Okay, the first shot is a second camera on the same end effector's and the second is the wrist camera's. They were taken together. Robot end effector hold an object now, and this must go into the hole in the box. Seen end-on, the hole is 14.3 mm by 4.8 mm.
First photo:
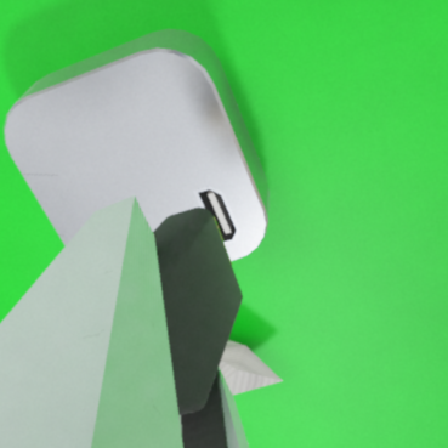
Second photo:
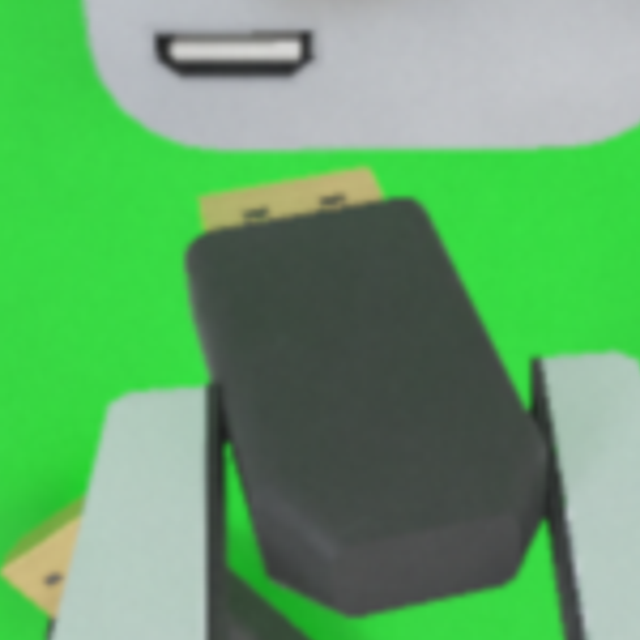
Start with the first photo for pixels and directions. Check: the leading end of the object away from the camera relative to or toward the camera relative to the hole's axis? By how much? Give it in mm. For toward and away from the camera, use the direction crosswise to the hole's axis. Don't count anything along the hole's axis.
toward, 7.0 mm
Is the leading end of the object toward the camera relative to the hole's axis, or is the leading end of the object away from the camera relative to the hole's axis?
toward
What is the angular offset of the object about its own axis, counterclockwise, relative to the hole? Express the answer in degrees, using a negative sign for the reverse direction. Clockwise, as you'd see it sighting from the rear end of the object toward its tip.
1
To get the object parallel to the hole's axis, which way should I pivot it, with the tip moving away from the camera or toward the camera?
toward
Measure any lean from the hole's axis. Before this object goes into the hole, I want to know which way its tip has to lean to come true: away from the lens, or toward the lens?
Toward the lens
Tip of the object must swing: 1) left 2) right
1
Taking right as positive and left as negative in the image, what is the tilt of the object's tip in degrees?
8°
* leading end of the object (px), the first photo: (212, 243)
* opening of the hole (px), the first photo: (219, 215)
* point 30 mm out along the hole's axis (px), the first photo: (204, 304)
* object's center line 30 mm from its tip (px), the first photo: (171, 314)
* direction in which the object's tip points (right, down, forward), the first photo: [0.27, -0.26, 0.93]
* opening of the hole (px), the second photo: (234, 54)
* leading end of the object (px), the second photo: (286, 204)
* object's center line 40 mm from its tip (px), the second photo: (404, 507)
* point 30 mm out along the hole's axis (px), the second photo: (192, 233)
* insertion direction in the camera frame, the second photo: [0.02, -0.53, 0.85]
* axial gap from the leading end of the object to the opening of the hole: 20.6 mm
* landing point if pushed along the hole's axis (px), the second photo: (306, 85)
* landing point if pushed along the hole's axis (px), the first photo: (222, 189)
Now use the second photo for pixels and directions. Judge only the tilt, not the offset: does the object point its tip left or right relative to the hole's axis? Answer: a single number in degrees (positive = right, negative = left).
-16
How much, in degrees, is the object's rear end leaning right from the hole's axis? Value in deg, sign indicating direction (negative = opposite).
16
